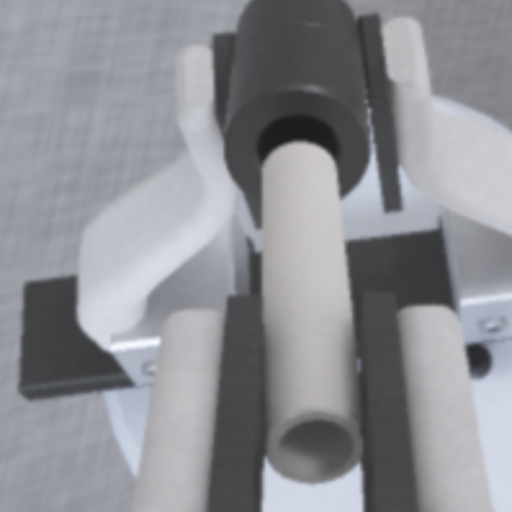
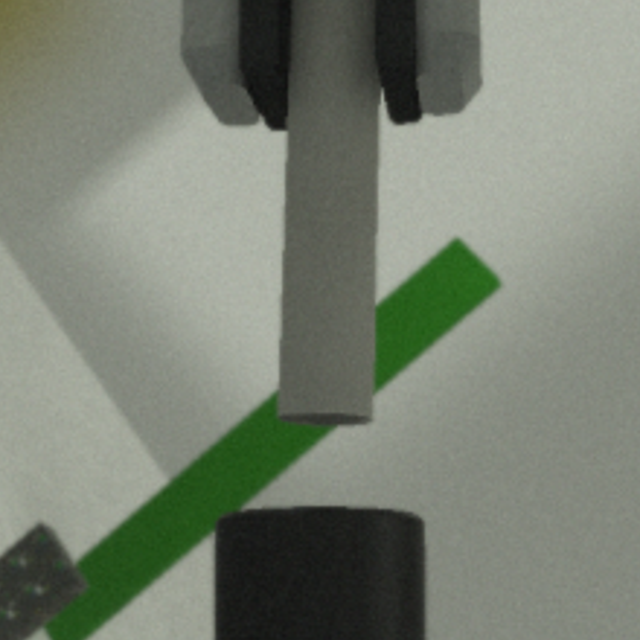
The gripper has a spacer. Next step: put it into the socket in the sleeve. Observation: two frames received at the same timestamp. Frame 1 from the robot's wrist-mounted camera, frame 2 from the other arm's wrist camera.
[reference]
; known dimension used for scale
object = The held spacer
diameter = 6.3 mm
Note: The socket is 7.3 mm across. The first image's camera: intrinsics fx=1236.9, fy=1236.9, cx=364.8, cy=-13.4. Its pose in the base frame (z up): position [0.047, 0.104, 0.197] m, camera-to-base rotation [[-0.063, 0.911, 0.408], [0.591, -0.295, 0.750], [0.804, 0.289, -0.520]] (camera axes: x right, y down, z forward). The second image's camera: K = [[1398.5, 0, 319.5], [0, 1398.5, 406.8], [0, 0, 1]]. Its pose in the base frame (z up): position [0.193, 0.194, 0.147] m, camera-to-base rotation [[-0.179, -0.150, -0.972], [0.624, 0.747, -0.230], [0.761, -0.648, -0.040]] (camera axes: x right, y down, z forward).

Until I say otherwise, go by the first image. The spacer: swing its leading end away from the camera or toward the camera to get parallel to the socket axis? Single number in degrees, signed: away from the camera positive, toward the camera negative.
1

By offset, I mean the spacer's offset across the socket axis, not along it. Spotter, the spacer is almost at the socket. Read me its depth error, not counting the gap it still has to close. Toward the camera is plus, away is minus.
+1.7 mm
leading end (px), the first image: (299,174)
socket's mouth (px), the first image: (297,152)
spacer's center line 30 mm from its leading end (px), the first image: (315,439)
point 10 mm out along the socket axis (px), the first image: (297,215)
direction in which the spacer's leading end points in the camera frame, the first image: [-0.08, -0.41, 0.91]
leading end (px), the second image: (325,419)
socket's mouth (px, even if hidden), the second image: (320,516)
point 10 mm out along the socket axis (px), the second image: (320,362)
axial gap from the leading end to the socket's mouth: 6.5 mm
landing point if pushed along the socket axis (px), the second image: (325,519)
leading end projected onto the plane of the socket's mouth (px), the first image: (299,135)

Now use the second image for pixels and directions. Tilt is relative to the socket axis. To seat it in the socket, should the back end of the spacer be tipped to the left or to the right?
left

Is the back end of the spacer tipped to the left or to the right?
right
